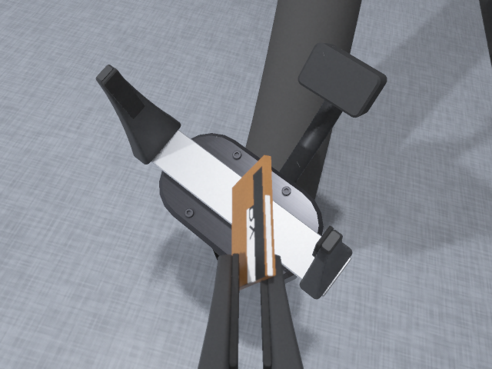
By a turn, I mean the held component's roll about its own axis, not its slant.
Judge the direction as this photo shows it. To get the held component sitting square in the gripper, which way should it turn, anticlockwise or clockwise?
Anticlockwise

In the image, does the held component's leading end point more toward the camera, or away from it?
Away
